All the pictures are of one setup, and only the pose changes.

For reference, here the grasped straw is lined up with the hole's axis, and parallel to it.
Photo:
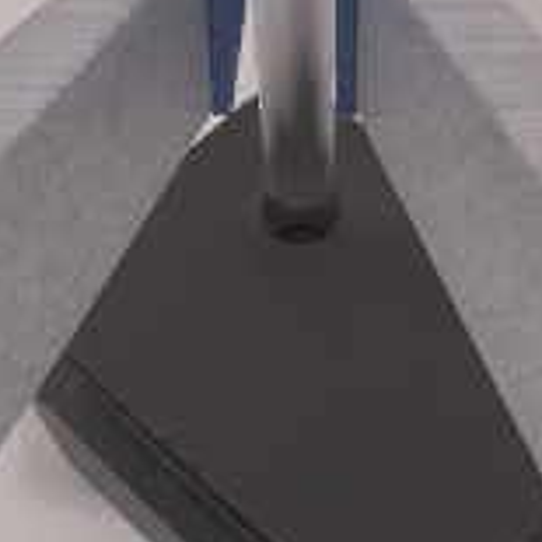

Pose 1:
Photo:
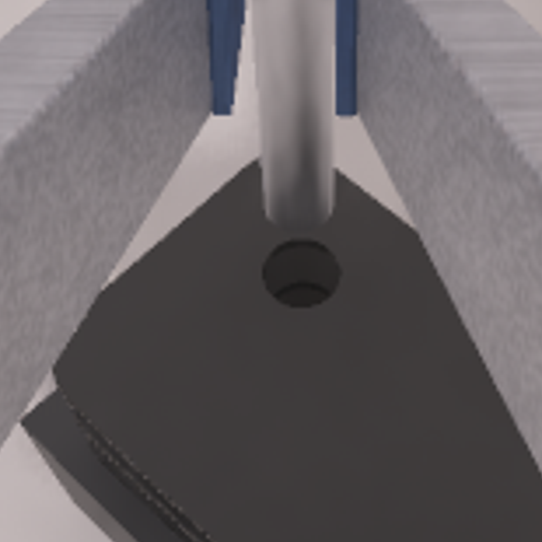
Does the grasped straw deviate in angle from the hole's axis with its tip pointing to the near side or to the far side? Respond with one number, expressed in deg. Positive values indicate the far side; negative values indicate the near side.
-4

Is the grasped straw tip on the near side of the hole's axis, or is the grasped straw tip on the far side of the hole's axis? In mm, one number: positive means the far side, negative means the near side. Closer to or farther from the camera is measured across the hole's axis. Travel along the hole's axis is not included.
2.2
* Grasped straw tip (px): [298, 203]
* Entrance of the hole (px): [301, 273]
